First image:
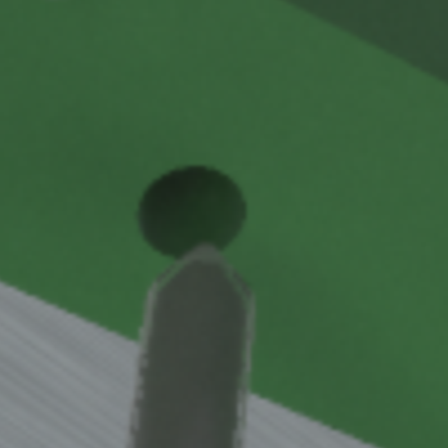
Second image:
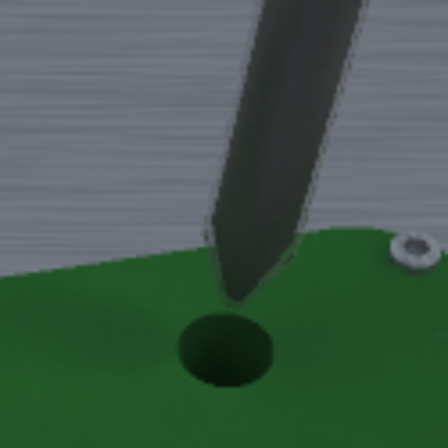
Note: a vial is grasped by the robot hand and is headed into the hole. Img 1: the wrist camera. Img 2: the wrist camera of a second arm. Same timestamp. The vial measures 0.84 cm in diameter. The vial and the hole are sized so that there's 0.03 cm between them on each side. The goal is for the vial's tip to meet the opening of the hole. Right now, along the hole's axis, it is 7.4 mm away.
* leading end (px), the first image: (206, 255)
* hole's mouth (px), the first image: (191, 213)
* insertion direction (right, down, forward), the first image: [0.00, -0.45, 0.89]
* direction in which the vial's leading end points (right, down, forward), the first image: [0.17, -0.45, 0.88]
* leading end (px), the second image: (233, 301)
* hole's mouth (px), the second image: (225, 349)
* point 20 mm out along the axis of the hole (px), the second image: (244, 192)
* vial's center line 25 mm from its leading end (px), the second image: (296, 61)
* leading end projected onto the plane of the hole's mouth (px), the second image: (227, 355)
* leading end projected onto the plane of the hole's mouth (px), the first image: (196, 207)
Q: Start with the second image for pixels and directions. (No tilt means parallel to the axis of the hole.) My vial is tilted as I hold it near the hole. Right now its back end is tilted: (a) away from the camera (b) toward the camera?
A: a
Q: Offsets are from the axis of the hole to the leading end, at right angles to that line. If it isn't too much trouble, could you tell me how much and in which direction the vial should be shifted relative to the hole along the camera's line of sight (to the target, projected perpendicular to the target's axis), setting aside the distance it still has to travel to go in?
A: 0.7 mm away from the camera
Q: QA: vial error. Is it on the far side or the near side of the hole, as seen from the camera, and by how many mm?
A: Near side, 0.7 mm
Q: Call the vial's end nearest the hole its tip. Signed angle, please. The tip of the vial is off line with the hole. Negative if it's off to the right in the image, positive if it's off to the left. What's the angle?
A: 6°
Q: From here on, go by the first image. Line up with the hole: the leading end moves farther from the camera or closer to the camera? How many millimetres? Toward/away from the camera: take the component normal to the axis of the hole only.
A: farther, 0.5 mm
